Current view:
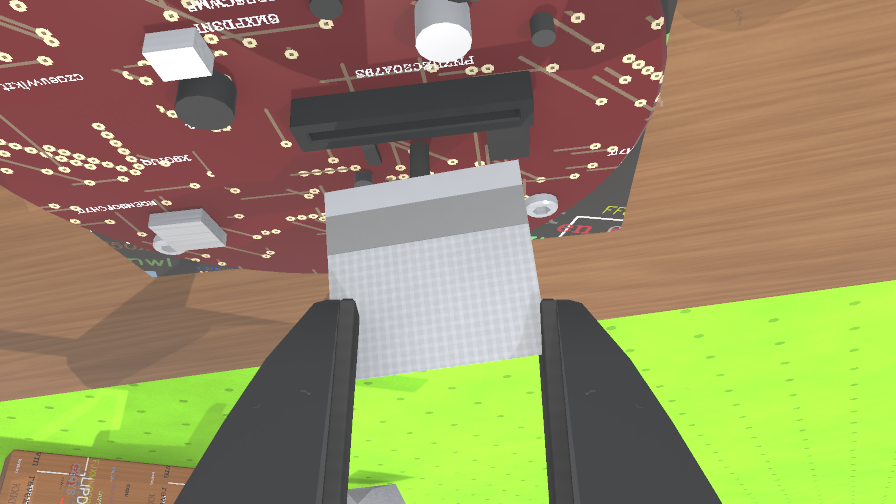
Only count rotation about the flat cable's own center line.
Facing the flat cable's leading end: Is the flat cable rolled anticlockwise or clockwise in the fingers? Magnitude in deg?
Clockwise, 9.3°
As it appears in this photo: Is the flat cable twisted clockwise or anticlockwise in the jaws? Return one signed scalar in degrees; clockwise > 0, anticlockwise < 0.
-9.3
